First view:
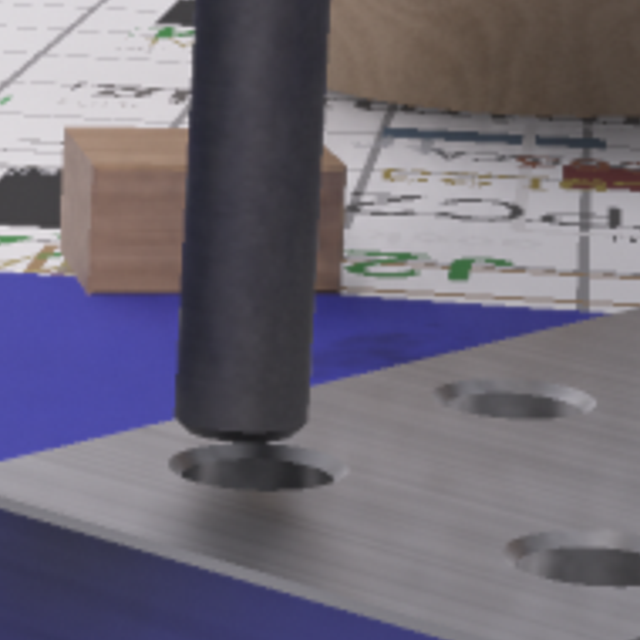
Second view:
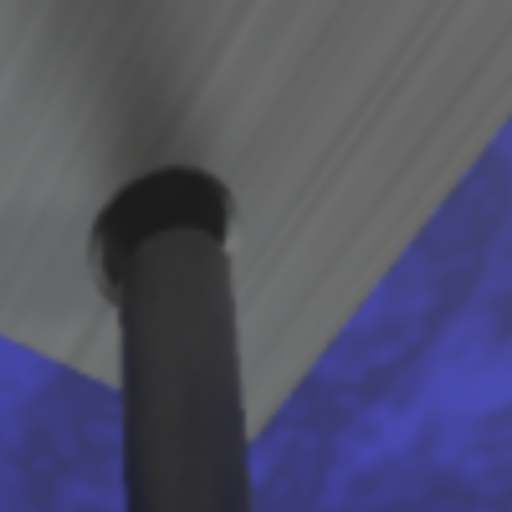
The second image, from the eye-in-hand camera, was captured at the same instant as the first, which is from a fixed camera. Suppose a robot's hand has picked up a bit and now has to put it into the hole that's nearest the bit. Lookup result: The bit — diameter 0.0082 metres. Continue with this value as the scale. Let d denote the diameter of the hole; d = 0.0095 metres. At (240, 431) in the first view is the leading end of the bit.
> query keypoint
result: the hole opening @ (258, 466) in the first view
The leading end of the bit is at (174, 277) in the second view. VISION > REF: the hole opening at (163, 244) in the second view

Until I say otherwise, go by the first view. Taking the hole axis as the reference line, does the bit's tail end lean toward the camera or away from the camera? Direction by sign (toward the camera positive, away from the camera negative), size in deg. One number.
-3

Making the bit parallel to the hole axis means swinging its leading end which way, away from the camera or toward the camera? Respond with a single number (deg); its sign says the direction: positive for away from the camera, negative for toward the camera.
+3

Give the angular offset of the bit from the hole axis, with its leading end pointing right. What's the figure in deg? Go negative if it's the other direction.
-1

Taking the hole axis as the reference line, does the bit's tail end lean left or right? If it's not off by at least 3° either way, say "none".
none

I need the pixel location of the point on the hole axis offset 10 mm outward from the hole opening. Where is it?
(265, 306)

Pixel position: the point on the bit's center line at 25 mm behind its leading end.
(261, 23)

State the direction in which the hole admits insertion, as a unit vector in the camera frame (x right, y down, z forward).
[-0.05, 0.99, 0.13]

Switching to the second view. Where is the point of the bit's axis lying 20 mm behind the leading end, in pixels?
(185, 466)

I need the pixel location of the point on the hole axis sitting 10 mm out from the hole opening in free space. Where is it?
(175, 332)

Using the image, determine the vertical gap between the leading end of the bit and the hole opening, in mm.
2 mm

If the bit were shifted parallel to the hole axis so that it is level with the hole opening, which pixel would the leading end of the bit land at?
(171, 258)

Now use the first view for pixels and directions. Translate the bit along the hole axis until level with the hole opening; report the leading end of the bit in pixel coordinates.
(238, 467)
